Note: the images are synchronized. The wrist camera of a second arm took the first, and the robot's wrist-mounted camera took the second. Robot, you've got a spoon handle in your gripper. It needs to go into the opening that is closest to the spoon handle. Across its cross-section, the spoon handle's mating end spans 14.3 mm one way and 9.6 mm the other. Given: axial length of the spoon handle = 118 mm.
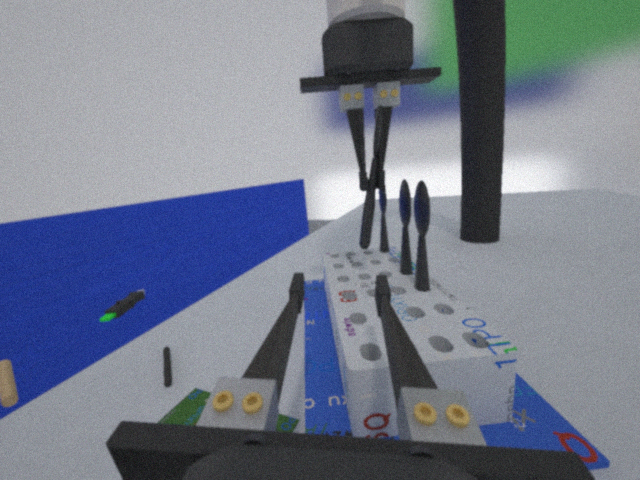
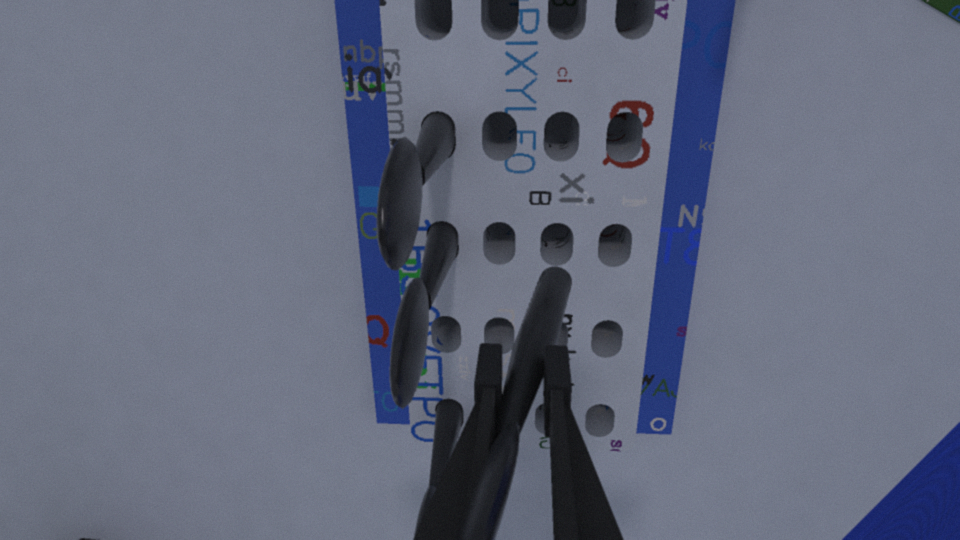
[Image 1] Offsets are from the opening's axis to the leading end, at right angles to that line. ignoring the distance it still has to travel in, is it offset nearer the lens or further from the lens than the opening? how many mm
further from the lens, 2 mm

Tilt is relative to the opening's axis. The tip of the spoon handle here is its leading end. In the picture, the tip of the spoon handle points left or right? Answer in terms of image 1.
left

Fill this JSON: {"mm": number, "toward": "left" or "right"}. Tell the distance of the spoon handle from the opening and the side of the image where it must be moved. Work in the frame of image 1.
{"mm": 1, "toward": "left"}

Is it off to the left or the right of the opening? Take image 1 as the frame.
right
